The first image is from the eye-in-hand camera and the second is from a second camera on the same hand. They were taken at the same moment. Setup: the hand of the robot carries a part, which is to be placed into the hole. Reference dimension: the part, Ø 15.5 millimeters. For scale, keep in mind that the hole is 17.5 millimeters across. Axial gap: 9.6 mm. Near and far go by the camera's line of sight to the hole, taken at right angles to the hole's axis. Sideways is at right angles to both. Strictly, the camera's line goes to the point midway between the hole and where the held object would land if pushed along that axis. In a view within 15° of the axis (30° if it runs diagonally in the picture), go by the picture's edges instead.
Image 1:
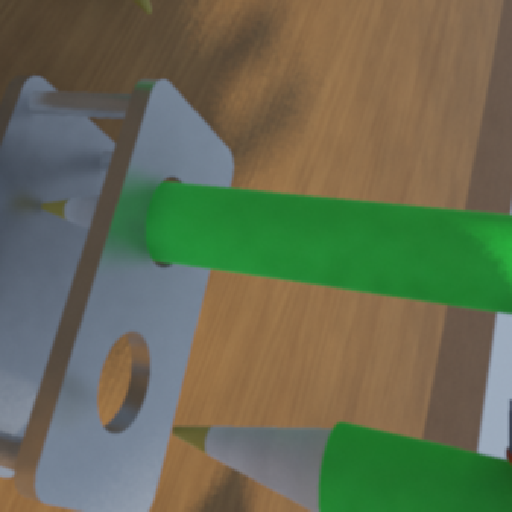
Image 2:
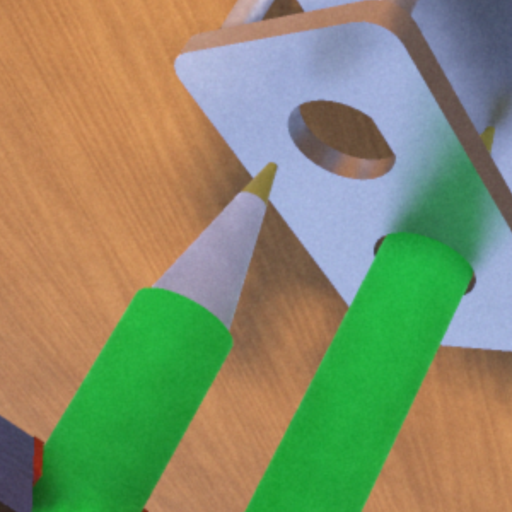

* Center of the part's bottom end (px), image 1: [174, 430]
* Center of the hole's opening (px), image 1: [125, 381]
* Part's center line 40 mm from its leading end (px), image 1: [402, 490]
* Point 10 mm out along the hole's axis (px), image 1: [173, 393]
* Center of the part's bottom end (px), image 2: [273, 165]
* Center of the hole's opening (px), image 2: [340, 141]
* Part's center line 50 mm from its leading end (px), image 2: [112, 444]
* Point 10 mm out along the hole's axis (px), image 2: [313, 190]
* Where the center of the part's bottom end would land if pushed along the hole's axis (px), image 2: [300, 118]
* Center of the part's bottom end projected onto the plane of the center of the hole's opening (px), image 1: [128, 418]
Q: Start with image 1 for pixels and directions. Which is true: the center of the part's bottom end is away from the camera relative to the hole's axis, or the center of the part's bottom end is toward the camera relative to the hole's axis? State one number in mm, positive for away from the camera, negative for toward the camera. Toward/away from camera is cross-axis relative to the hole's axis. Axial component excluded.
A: 4.1
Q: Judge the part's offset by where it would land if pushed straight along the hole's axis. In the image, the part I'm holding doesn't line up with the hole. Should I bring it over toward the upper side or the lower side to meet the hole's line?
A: upper
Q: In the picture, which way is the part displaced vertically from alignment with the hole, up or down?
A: Down
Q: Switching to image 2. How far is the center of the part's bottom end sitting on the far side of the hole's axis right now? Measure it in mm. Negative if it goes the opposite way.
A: -0.3
